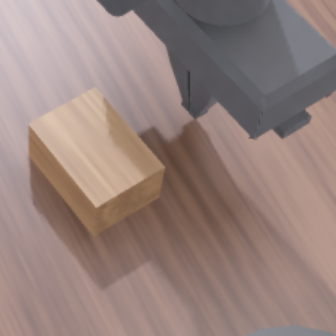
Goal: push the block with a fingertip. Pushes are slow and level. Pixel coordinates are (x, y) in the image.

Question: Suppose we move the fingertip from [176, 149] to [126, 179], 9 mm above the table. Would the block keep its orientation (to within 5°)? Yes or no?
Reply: No
